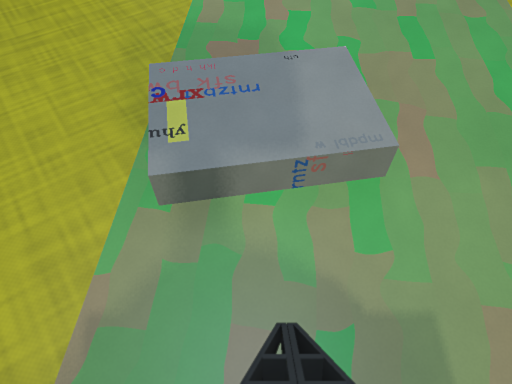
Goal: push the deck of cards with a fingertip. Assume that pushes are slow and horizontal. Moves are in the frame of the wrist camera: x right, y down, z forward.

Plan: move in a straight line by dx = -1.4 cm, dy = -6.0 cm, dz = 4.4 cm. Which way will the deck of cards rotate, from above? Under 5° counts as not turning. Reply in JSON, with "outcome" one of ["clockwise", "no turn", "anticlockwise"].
{"outcome": "clockwise"}

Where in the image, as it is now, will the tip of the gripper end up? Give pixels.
(245, 146)

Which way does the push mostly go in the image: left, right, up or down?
up

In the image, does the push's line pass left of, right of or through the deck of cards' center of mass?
Left of it

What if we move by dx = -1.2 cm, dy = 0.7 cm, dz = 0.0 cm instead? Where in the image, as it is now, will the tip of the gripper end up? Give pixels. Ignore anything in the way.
(245, 356)

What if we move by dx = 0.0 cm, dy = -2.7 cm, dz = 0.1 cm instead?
(286, 241)

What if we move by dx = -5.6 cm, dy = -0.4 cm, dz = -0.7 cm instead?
(87, 328)

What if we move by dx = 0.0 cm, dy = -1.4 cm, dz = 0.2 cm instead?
(285, 284)
